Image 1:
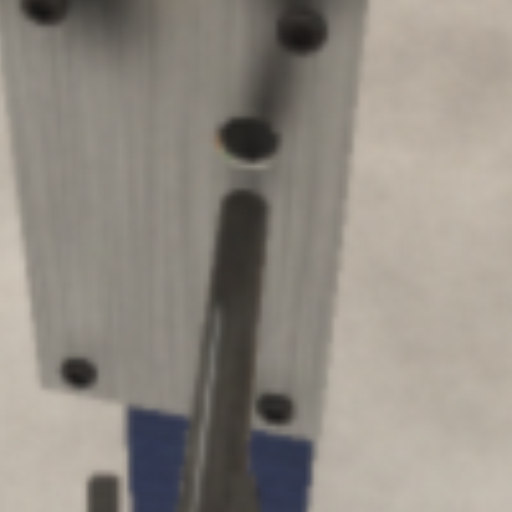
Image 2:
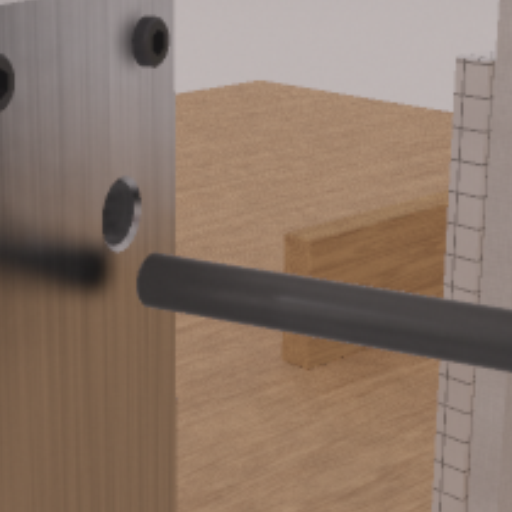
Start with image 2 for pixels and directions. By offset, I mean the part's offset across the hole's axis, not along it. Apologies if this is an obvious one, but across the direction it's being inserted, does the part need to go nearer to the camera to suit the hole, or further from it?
nearer

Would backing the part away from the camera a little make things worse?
Yes

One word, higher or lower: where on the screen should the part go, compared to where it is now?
higher

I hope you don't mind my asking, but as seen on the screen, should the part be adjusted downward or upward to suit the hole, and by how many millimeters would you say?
Upward, 5.4 mm

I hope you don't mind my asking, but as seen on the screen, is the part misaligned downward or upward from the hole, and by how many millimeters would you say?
Downward, 5.4 mm

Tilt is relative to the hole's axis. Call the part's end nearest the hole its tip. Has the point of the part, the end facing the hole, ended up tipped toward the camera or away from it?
Toward the camera

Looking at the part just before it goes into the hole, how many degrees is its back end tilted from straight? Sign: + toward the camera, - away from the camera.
-3°

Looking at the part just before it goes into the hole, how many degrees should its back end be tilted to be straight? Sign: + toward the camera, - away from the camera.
+3°
